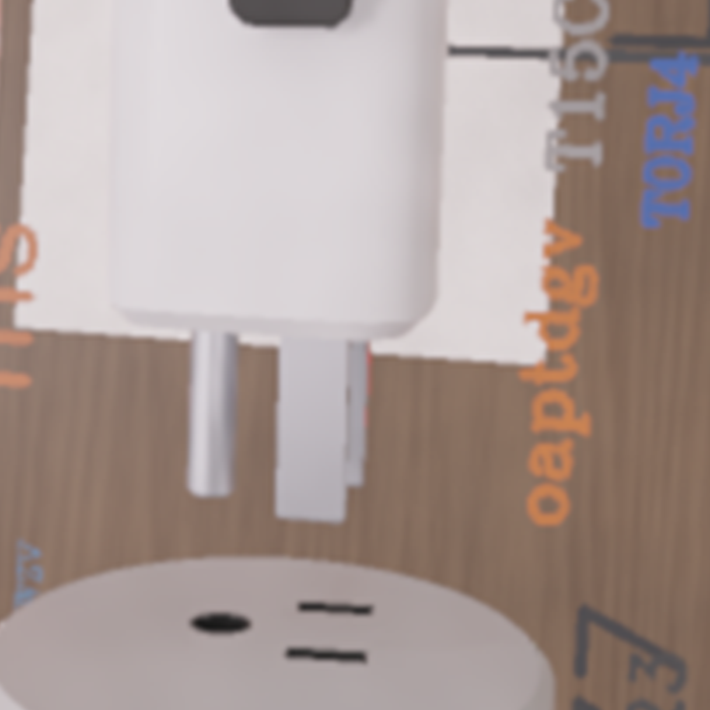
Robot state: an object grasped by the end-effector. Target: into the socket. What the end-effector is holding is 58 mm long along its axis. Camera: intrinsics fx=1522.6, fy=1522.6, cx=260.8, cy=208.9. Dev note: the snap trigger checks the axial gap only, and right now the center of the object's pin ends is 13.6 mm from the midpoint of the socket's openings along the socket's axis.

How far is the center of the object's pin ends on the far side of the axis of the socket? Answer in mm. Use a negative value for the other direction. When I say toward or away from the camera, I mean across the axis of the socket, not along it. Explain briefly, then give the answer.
Tip at [270, 496], socket at [279, 627]
Gap along the axis ≈ 13.6 mm
Pushed straight in, it lands at [266, 631]
Its miss has a component of 4.7 px towards the camera
Scale that way ≈ 3.71 px/mm
Offset = 4.7 / 3.71 = 1.3 mm
Answer: -1.3
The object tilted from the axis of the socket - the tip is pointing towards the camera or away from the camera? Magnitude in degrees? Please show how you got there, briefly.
If it were straight, the object would be seen about 74° from end-on
It's seen about 74° from end-on
Its rear end leans 74 - 74 = 0°
Answer: 0 degrees
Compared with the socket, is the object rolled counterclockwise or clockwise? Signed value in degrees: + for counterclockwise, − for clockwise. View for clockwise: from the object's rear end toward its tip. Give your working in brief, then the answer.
Across its tip, its midline runs from [188, 490] to [353, 503]
Matched to the socket, that would run from [187, 492] to [353, 501]
So it's rolled about 5° clockwise
Answer: -5
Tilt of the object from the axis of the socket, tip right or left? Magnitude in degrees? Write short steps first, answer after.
Tip at [270, 496]
30 mm back along its center line: [278, 190]
If it were straight, that would be at [277, 190]
The difference has a component of 0.1 px right
At about 10.42 px/mm, that's 0.1 / 10.42 = 0.0 mm
Its rear end leans asin(0.0 / 30) = 0° that way
Answer: 0 degrees
